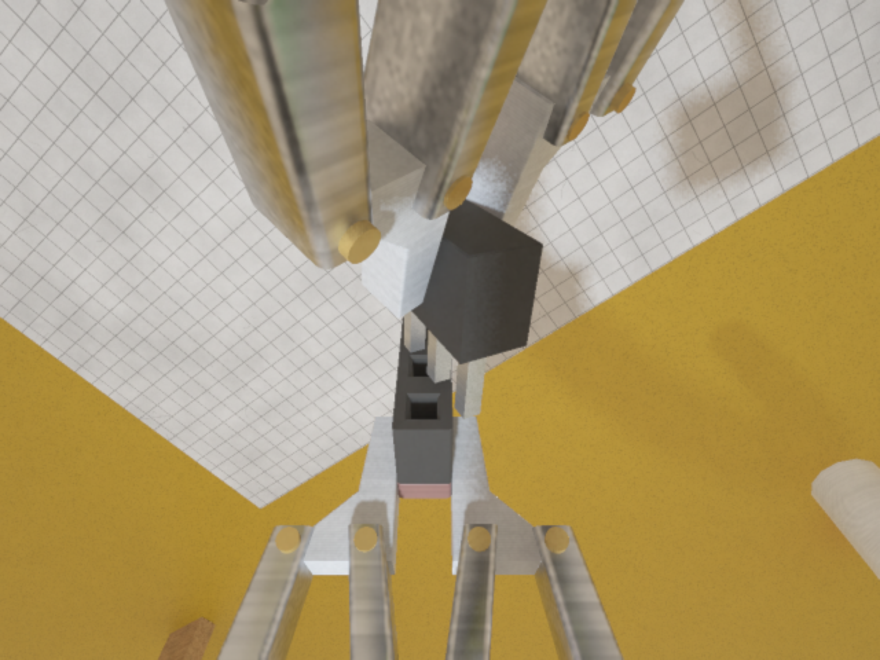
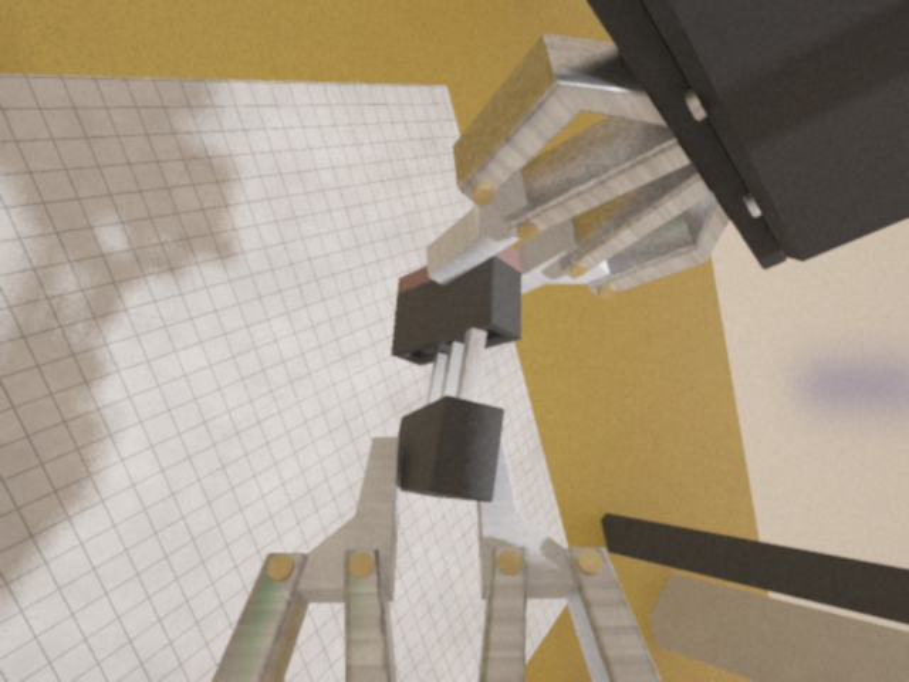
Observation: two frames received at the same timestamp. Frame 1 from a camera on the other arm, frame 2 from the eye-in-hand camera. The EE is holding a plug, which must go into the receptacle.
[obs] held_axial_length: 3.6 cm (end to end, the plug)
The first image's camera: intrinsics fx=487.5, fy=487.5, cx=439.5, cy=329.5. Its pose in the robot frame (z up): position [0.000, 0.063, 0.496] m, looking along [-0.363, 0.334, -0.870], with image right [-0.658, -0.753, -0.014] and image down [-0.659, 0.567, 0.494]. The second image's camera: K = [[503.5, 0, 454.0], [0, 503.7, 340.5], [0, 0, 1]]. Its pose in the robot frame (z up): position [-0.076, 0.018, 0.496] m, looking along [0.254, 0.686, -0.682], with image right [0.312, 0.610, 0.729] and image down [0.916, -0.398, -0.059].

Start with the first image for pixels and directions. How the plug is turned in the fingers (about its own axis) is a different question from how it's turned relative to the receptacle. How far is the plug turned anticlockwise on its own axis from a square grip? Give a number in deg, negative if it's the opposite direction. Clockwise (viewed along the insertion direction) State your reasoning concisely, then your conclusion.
Across its leading end, its midline runs from (430, 378) to (446, 373)
Square in the fingers, that would run from (432, 379) to (444, 372)
So it's rolled about 20° clockwise
Final answer: -20
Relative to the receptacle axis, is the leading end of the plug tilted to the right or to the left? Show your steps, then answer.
Leading end at (438, 375)
30 mm back along its center line: (444, 241)
If it were straight, that would be at (438, 250)
The difference has a component of 7.4 px to the right
At about 5.72 px/mm, that's 7.4 / 5.72 = 1.3 mm
Its back end leans asin(1.3 / 30) = 2° that way, so its leading end points to the left
Final answer: Left
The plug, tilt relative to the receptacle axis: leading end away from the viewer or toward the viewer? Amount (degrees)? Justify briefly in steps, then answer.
Leading end at (438, 375)
30 mm back along its center line: (444, 241)
If it were straight, that would be at (438, 250)
The difference has a component of 9.9 px away from the viewer
At about 2.84 px/mm, that's 9.9 / 2.84 = 3.5 mm
Its back end leans asin(3.5 / 30) = 7° that way, so its leading end points toward the viewer
Final answer: Toward, 7°
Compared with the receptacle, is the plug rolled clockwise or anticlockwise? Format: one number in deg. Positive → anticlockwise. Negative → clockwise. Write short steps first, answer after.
Across its leading end, its midline runs from (430, 378) to (446, 373)
Matched to the receptacle, that would run from (429, 375) to (447, 376)
So it's rolled about 27° anticlockwise
Final answer: 27
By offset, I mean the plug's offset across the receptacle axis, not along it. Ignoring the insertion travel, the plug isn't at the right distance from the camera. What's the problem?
It's too close to the camera.
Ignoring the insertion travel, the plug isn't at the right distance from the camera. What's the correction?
Move it farther from the camera.
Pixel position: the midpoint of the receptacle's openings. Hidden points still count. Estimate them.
(424, 365)
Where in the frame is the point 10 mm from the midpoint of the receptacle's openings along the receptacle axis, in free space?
(423, 330)
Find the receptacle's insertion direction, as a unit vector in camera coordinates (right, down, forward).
[0.00, 0.78, 0.63]
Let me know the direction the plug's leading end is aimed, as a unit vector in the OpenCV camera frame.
[-0.04, 0.85, 0.53]
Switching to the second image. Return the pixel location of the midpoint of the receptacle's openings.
(452, 347)
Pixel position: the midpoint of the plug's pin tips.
(458, 345)
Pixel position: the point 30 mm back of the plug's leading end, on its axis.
(437, 468)
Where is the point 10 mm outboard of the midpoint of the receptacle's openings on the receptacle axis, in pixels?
(450, 384)
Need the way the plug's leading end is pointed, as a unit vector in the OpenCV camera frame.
[0.16, -0.93, 0.32]
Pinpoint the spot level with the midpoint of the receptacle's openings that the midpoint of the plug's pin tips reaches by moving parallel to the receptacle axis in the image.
(458, 339)
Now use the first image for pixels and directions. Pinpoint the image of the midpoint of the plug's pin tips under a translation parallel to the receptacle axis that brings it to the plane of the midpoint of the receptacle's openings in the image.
(438, 380)
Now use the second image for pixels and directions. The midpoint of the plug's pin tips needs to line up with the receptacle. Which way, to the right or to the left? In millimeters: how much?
Left, 1.4 mm
